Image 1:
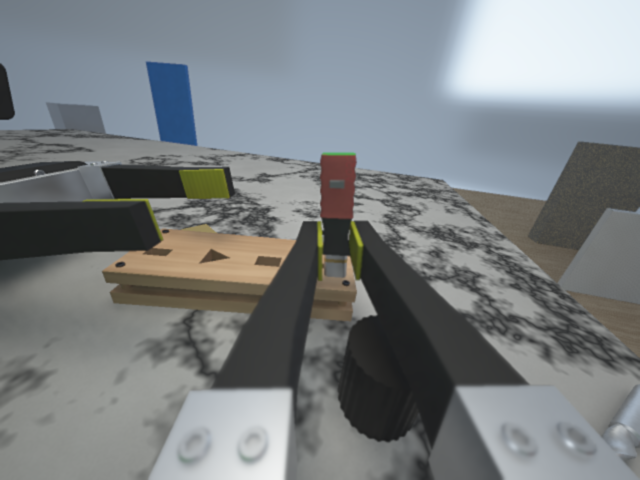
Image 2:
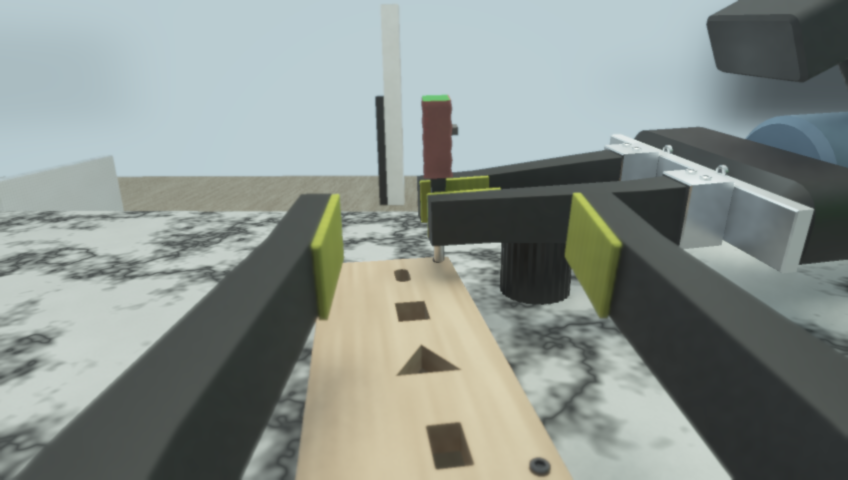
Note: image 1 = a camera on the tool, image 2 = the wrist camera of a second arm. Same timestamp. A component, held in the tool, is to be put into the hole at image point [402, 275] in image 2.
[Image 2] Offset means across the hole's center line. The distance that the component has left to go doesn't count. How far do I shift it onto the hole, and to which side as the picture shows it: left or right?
14.5 mm to the left
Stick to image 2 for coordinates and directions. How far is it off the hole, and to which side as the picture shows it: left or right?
14.5 mm to the right
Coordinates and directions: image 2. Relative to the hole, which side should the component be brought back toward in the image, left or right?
Left
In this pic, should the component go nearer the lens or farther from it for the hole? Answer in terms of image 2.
Nearer
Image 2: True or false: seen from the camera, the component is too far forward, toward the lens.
False
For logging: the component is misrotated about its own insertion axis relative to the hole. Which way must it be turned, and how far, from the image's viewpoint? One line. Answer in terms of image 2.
counterclockwise 7 degrees
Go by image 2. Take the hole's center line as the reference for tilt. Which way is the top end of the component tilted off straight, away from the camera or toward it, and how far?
Toward the camera, 6 degrees
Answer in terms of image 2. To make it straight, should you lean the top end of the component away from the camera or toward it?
away
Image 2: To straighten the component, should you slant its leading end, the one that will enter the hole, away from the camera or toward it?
toward
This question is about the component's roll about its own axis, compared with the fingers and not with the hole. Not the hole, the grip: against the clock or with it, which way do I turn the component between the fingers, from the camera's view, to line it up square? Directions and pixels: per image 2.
against
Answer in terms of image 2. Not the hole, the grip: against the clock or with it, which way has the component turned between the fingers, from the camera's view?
with
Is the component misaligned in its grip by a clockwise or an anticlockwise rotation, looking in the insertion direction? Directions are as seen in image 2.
Clockwise
